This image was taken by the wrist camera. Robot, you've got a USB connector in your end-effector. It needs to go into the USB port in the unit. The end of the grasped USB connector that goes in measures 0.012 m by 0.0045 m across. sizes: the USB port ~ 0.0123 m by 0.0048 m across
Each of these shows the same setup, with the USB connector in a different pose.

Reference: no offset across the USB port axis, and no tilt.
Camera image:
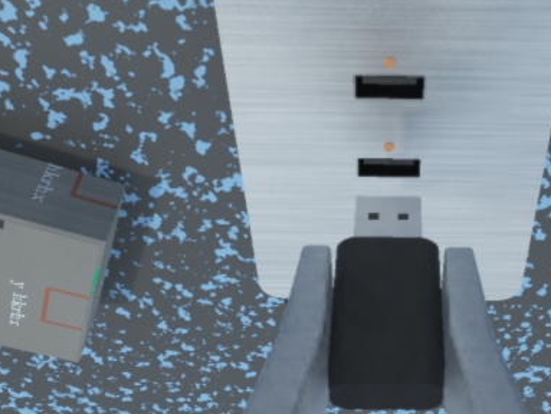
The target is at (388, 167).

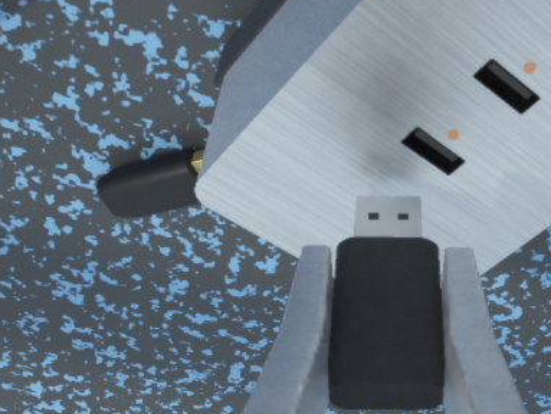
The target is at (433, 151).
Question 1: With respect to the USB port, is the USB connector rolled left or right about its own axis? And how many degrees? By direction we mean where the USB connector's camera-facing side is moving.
left, 40 degrees
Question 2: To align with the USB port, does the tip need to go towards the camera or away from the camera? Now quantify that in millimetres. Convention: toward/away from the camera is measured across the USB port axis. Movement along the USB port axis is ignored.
towards, 8.0 mm
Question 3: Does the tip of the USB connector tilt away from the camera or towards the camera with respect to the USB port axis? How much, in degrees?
0 degrees
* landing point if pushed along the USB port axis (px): (388, 185)
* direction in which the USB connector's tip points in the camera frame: [-0.01, -0.72, 0.69]
